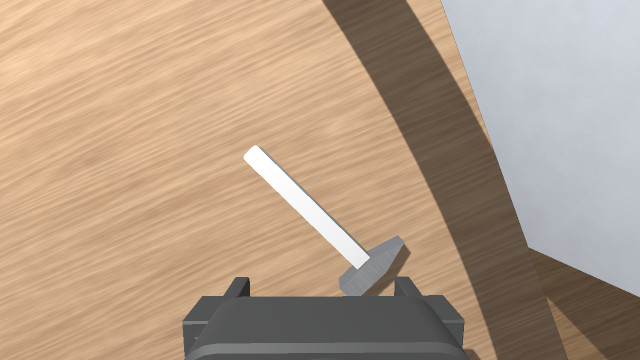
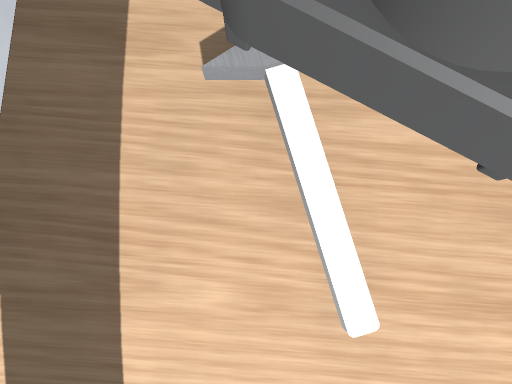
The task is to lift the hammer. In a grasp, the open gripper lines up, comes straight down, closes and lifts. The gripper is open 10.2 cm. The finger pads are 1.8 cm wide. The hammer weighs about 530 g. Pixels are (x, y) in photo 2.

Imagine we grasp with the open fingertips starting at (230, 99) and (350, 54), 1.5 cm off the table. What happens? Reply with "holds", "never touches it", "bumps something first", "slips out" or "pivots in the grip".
holds
